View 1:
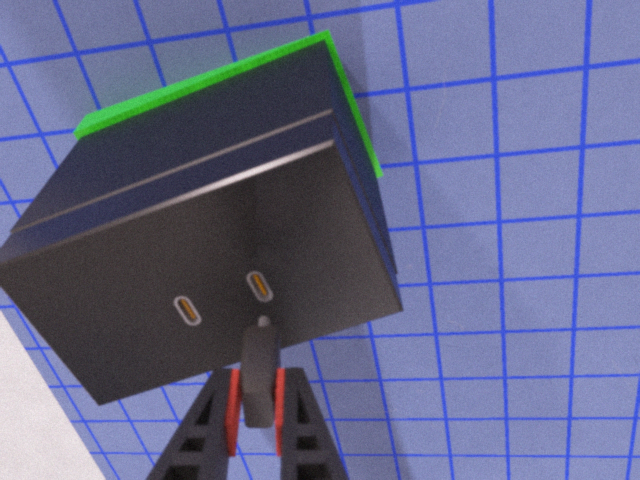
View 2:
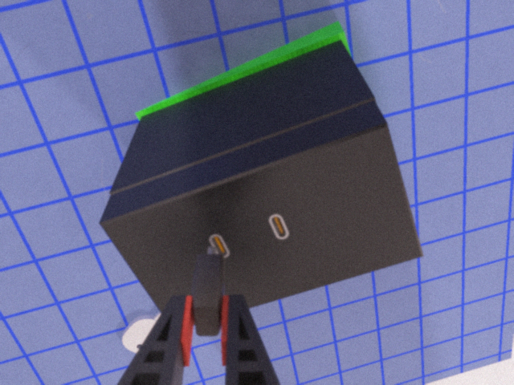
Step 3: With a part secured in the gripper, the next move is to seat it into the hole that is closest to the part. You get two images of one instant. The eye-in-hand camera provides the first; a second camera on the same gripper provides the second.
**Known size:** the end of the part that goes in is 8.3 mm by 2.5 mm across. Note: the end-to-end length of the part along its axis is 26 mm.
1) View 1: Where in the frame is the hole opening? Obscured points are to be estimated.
[259, 286]
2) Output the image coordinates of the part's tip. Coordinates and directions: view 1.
[264, 328]
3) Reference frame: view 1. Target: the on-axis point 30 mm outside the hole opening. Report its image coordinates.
[251, 369]
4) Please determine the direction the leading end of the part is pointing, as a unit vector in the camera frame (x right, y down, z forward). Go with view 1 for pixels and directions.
[-0.02, -0.53, 0.85]
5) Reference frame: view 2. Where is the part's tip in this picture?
[212, 256]
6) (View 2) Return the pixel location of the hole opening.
[219, 246]
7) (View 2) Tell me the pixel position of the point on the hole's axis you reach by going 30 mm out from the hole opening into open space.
[215, 313]
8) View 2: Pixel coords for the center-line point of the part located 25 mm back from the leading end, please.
[207, 317]
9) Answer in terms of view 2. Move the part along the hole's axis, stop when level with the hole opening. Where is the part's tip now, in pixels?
[213, 234]
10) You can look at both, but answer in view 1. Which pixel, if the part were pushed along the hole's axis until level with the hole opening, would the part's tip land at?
[266, 301]
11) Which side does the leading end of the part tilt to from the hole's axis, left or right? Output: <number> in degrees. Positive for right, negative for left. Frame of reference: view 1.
0
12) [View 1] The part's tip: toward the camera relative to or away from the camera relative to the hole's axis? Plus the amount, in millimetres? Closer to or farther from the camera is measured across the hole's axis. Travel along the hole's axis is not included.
away, 4 mm
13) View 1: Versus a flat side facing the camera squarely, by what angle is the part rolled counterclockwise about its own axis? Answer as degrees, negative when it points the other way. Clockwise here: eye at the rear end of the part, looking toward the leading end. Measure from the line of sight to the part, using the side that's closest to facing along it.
6
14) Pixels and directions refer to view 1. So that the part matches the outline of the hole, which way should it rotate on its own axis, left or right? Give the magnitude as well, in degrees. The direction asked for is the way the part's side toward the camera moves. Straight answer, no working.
left, 22°
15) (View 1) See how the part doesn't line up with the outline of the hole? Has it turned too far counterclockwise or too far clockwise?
clockwise
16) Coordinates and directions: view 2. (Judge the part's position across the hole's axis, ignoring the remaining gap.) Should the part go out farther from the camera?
Yes
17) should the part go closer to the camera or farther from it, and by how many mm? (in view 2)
farther from the camera, 5 mm
